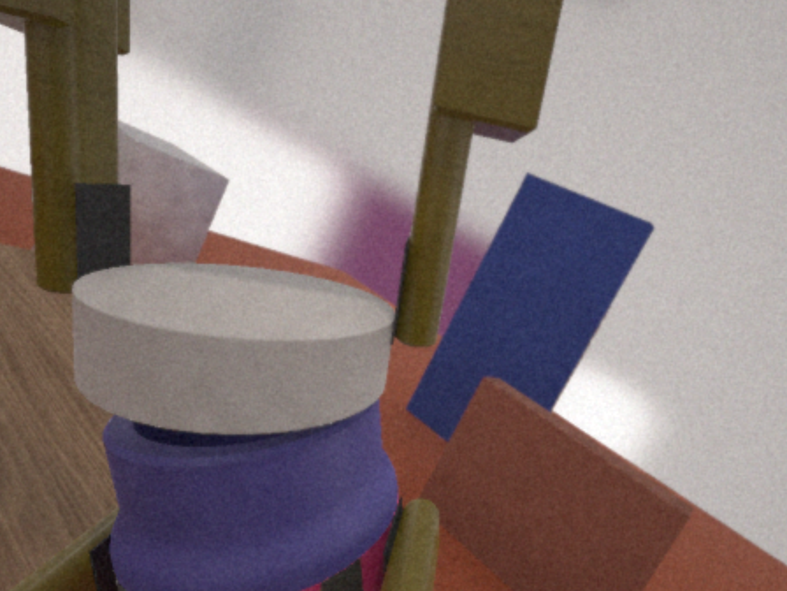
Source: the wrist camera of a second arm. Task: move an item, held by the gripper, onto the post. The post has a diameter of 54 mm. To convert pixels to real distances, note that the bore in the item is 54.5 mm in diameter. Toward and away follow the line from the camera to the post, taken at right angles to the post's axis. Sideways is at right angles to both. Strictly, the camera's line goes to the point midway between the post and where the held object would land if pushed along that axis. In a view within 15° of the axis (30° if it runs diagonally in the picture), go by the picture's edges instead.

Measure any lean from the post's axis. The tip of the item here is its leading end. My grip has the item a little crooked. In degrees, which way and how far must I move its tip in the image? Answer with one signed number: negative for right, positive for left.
-10°
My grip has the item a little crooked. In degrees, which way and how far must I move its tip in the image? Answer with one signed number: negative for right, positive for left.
-10°
